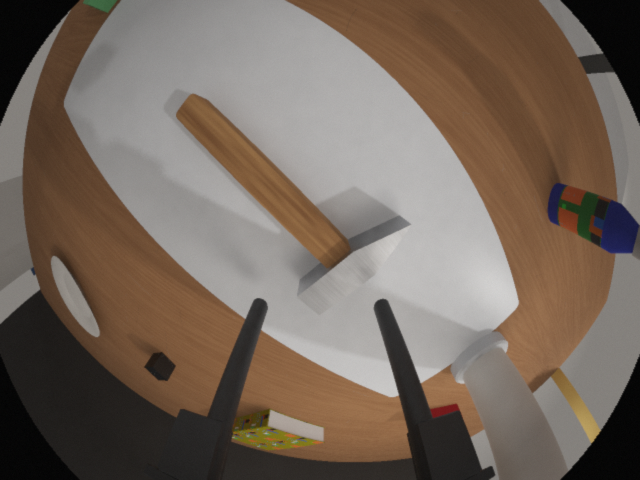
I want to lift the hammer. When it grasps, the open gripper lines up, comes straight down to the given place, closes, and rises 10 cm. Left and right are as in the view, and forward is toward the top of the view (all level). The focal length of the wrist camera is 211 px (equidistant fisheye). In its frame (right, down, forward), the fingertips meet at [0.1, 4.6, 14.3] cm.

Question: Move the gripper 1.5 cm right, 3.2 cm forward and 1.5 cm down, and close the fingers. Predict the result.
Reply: It's held firmly, and lifts cleanly.

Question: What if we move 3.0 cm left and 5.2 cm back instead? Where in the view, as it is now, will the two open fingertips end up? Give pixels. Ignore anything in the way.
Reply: [243, 347] and [329, 352]

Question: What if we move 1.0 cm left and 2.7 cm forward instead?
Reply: [249, 271] and [363, 272]

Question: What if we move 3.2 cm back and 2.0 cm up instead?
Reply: [269, 353] and [371, 354]

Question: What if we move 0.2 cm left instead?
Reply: [265, 304] and [370, 304]
